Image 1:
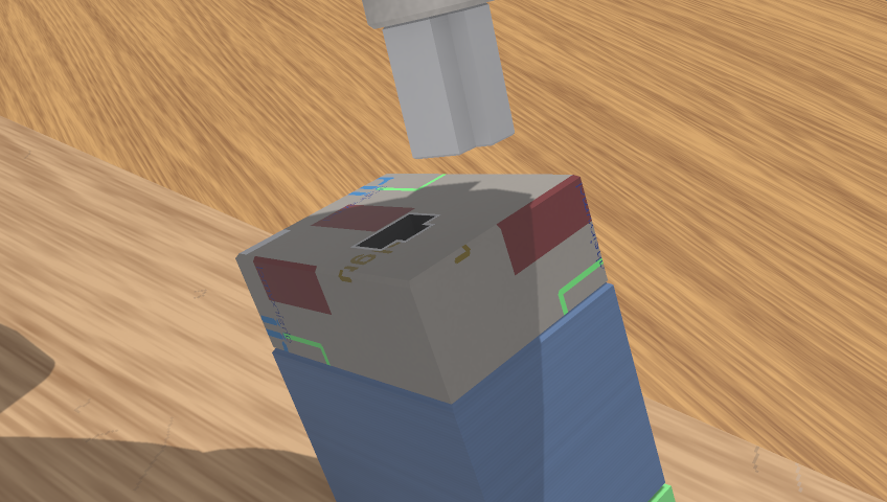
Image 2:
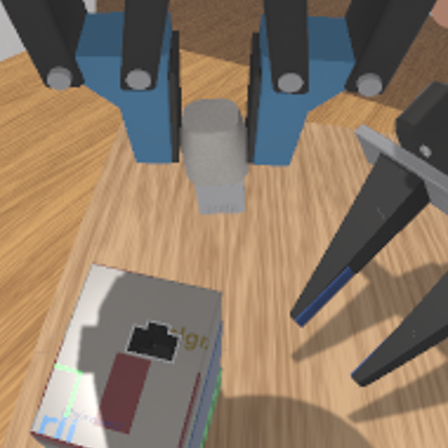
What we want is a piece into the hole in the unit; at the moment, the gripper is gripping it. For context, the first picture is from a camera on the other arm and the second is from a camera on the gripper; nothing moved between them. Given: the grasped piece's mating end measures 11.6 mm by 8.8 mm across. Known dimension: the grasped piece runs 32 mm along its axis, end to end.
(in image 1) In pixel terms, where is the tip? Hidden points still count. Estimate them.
(464, 144)
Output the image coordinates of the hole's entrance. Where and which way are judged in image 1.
(395, 231)
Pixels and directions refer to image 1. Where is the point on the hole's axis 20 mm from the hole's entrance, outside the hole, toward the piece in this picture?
(354, 114)
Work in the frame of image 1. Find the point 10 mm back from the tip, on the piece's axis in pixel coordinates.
(445, 58)
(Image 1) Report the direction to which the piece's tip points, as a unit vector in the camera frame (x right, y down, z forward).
[0.22, 0.94, 0.27]
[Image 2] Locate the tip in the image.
(222, 203)
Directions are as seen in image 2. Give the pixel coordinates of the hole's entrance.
(153, 343)
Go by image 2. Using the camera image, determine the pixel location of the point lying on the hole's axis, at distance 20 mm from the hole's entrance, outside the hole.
(146, 311)
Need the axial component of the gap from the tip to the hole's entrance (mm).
18.3
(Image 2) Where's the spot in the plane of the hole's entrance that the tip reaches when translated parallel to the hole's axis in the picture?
(221, 241)
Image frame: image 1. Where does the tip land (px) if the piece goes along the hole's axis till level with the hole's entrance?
(507, 281)
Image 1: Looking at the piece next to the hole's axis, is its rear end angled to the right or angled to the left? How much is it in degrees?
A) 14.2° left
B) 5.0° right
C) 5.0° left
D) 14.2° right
B
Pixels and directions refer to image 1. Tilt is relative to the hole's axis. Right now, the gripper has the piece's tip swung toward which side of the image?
Left
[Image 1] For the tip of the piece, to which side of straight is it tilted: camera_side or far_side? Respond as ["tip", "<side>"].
["tip", "camera_side"]
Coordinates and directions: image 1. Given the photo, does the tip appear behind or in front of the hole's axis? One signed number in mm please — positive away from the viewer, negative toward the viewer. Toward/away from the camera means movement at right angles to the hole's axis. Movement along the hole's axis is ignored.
-34.1
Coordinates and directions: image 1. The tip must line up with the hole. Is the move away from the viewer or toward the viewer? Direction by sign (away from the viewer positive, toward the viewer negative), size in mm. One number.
34.1
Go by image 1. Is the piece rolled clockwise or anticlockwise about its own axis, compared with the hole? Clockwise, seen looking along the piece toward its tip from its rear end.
Anticlockwise
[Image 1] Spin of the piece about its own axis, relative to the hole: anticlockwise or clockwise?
Anticlockwise
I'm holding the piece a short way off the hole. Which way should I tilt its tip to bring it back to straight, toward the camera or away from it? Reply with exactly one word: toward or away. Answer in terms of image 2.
away
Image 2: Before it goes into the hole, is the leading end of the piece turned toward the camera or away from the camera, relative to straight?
toward
